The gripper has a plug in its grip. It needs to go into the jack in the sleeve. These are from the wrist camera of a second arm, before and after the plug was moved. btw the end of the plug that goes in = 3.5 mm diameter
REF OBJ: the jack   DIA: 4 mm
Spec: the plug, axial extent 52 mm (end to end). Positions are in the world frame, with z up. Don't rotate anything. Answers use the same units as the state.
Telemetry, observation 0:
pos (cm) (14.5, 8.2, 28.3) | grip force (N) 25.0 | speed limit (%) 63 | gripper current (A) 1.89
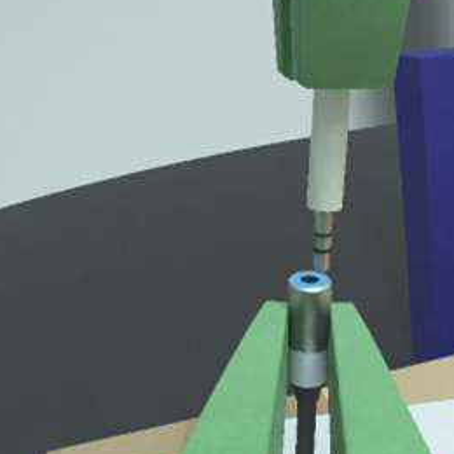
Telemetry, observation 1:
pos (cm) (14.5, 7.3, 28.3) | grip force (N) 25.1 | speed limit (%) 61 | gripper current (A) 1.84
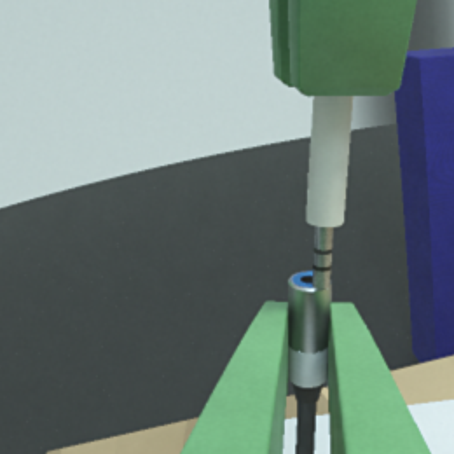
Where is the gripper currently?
(14.5, 7.3, 28.3)
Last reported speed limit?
61%
